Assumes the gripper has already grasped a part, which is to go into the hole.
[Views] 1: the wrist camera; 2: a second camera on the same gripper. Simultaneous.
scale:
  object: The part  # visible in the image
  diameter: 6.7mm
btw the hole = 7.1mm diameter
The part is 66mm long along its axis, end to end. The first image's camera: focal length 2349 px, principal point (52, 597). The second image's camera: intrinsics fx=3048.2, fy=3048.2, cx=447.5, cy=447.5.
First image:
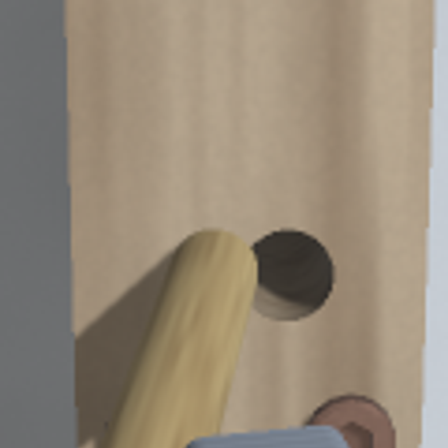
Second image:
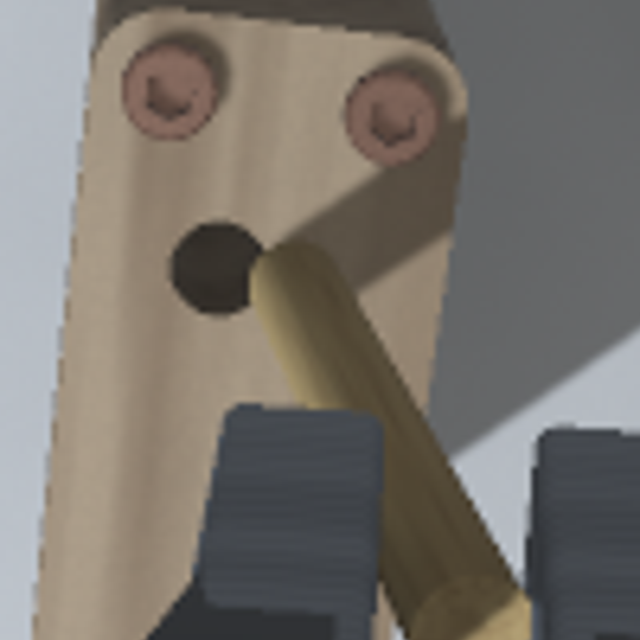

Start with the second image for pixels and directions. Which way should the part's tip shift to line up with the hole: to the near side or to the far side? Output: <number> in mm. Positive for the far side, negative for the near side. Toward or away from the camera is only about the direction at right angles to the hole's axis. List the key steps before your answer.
The second image: leading end at (295, 285), hole at (219, 269)
The first image: leading end at (213, 272), hole at (287, 276)
Let g be the gap along the axis, d the offset away from the second image's camera, and s the offset to the right in the second image
s ≈ 5.3 mm
In the second image it looks 1.5 mm out along the axis: 0.29 g + 0.96 d - 0.04 s = 1.5
In the first image it looks -1.2 mm out along the axis: 0.24 g - 0.97 d + 0.06 s = -1.2
Solving: g = 0.4 mm, d = 1.7 mm
So: -1.7

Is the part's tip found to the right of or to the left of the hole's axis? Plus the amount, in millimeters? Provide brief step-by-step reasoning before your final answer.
Leading end at (295, 285), hole at (219, 269)
Gap along the axis ≈ 0.5 mm
Pushed straight in, it lands at (295, 283)
Its miss has a component of 73.8 px right
Scale that way ≈ 14.04 px/mm
Offset = 73.8 / 14.04 = 5.3 mm
So: 5.3 mm right

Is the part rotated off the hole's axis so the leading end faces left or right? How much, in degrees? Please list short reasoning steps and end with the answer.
Leading end at (295, 285)
50 mm back along its center line: (419, 528)
If it were straight, that would be at (333, 545)
The difference has a component of 87.2 px right
At about 17.85 px/mm, that's 87.2 / 17.85 = 4.9 mm
Its rear end leans asin(4.9 / 50) = 6° that way, so its leading end points left
So: 6° left

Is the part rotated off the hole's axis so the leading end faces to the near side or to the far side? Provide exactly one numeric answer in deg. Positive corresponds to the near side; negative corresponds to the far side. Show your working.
Leading end at (295, 285)
50 mm back along its center line: (419, 528)
If it were straight, that would be at (333, 545)
The difference has a component of 5.9 px to the near side
At about 16.56 px/mm, that's 5.9 / 16.56 = 0.4 mm
Its rear end leans asin(0.4 / 50) = 0° that way
So: 0
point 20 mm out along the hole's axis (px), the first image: (298, 348)
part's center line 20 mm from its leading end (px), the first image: (188, 352)
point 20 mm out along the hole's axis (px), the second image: (225, 357)
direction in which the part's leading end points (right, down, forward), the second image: [-0.19, -0.32, 0.93]
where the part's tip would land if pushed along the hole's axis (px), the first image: (213, 271)
